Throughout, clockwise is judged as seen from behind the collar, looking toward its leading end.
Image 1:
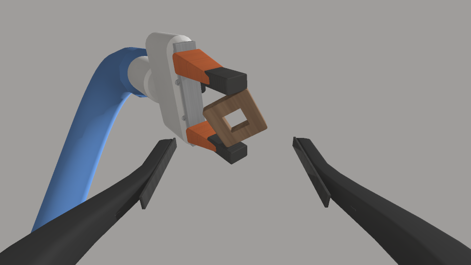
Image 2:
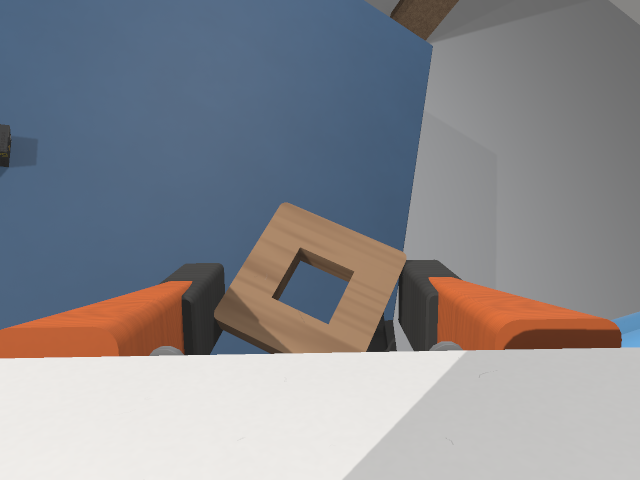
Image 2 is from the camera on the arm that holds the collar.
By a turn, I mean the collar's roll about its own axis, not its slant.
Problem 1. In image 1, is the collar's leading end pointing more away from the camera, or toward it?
Toward

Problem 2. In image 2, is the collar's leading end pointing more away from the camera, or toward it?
Away

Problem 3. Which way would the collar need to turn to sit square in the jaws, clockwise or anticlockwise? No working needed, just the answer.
Anticlockwise
